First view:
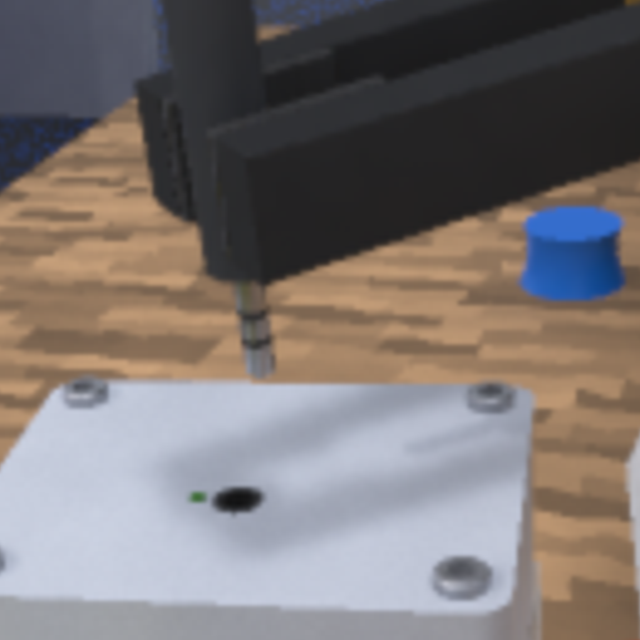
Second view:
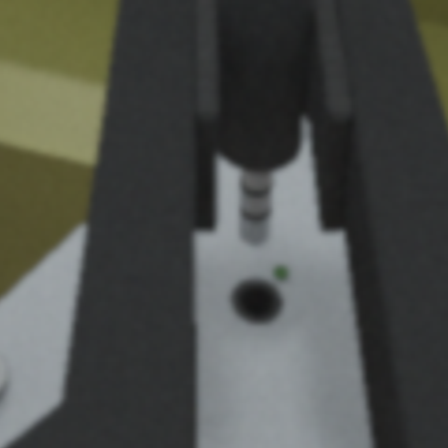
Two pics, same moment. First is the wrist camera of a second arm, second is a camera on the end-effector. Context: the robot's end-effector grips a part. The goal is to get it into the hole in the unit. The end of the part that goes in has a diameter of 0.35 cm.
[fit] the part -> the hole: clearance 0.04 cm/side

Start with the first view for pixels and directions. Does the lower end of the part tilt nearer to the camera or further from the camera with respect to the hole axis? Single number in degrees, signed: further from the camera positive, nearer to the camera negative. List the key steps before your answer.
If it were straight, the part would be seen about 65° from end-on
It's seen about 59° from end-on
Its top leans 65 - 59 = 6° nearer to the camera, so its lower end points further from the camera
=> +6

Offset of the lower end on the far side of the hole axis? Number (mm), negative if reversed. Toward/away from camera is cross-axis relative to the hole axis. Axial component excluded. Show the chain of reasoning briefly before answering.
The first view: lower end at (261, 372), hole at (238, 500)
The second view: lower end at (254, 236), hole at (256, 301)
Let g be the gap along the axis, d the offset away from the first view's camera, and s the offset to the right in the first view
s ≈ 4.2 mm
In the first view it looks 14.3 mm out along the axis: 0.87 g + 0.49 d - 0.01 s = 14.3
In the second view it looks -1.5 mm across the axis (right is positive): 0.98 d - 0.22 s = -1.5
Solving: g = 16.8 mm, d = -0.6 mm
=> -0.6

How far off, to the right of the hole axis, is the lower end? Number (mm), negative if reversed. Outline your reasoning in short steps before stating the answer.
Lower end at (261, 372), hole at (238, 500)
Gap along the axis ≈ 16.7 mm
Pushed straight in, it lands at (273, 499)
Its miss has a component of 35.4 px to the right
Scale that way ≈ 8.36 px/mm
Offset = 35.4 / 8.36 = 4.2 mm
=> +4.2

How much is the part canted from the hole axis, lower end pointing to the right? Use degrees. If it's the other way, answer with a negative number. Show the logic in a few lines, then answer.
Lower end at (261, 372)
30 mm back along its center line: (225, 127)
If it were straight, that would be at (237, 115)
The difference has a component of 13.1 px to the left
At about 9.53 px/mm, that's 13.1 / 9.53 = 1.4 mm
Its top leans asin(1.4 / 30) = 3° that way, so its lower end points to the right
=> +3
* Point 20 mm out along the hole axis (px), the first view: (221, 347)
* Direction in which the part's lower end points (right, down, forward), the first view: [0.12, 0.82, 0.57]
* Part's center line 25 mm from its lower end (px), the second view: (262, 57)
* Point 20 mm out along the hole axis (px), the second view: (277, 190)
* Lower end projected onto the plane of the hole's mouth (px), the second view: (238, 327)
